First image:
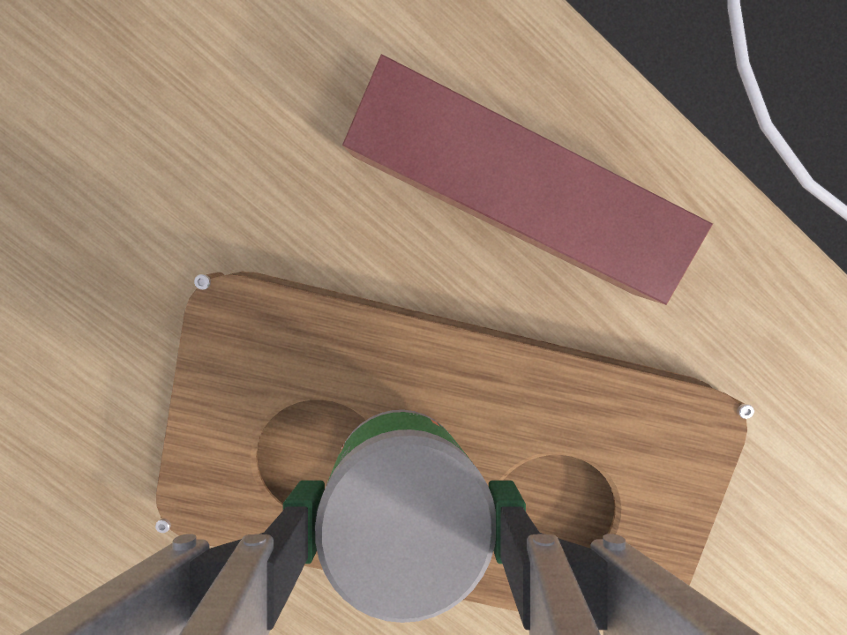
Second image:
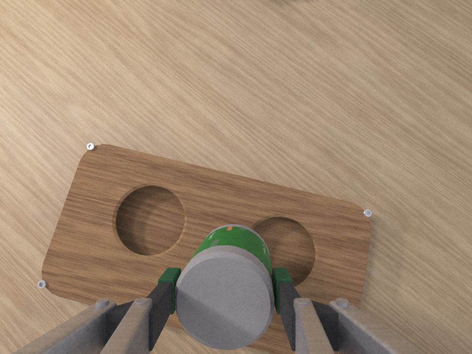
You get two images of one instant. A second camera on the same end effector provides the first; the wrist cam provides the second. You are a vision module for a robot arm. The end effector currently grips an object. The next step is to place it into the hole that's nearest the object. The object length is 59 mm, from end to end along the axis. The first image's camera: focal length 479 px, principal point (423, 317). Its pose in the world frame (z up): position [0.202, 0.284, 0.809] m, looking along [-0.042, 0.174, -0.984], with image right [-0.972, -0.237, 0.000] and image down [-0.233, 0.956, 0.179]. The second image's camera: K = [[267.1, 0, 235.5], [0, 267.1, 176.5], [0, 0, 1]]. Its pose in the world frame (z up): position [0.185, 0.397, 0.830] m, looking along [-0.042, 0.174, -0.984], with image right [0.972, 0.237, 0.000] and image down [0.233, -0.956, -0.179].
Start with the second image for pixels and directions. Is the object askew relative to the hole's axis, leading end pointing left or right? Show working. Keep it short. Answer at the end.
Leading end at (234, 258)
50 mm back along its center line: (225, 294)
If it were straight, that would be at (233, 269)
The difference has a component of 8.5 px left
At about 1.99 px/mm, that's 8.5 / 1.99 = 4.3 mm
Its tail end leans asin(4.3 / 50) = 5° that way, so its leading end points right
So: Right

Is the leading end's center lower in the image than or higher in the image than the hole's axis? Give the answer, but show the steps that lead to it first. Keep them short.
Leading end at (234, 258), hole at (280, 252)
Gap along the axis ≈ 13.8 mm
Pushed straight in, it lands at (234, 255)
Its miss has a component of 3.3 px down in the image
Scale that way ≈ 1.4 px/mm
Offset = 3.3 / 1.4 = 2.4 mm
So: Lower

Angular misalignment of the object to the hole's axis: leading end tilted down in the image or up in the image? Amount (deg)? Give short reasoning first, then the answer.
Leading end at (234, 258)
50 mm back along its center line: (225, 294)
If it were straight, that would be at (233, 269)
The difference has a component of 25.2 px down in the image
At about 2.1 px/mm, that's 25.2 / 2.1 = 12.0 mm
Its tail end leans asin(12.0 / 50) = 14° that way, so its leading end points up in the image
So: Up, 14°

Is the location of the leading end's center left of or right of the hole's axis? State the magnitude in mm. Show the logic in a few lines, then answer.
Leading end at (234, 258), hole at (280, 252)
Gap along the axis ≈ 13.8 mm
Pushed straight in, it lands at (234, 255)
Its miss has a component of 46.0 px left
Scale that way ≈ 1.35 px/mm
Offset = 46.0 / 1.35 = 34.1 mm
So: Left, 34.1 mm
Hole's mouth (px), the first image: (318, 461)
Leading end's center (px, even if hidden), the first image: (399, 472)
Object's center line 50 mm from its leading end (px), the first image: (406, 519)
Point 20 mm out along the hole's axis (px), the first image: (307, 487)
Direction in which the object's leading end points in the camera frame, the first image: [-0.09, 0.06, 0.99]
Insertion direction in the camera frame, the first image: [0.00, -0.18, 0.98]
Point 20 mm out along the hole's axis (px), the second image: (285, 255)
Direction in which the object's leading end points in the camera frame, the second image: [0.09, -0.06, 0.99]
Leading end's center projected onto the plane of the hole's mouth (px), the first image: (401, 456)

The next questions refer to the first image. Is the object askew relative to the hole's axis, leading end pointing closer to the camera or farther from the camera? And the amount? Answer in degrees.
Farther, 15°

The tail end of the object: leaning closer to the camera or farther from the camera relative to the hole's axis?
Closer
